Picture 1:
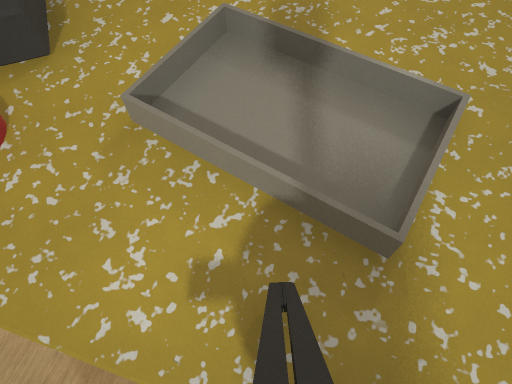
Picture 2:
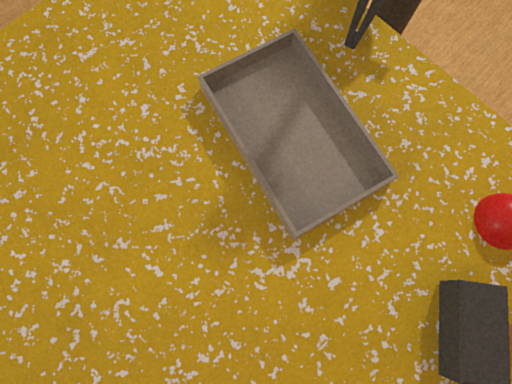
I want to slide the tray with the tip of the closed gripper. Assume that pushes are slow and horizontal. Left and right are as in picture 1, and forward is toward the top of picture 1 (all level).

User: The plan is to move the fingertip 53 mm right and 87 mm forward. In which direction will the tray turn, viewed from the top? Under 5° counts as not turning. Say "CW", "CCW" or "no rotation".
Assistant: CCW

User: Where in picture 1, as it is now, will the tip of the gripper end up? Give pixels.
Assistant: (358, 149)
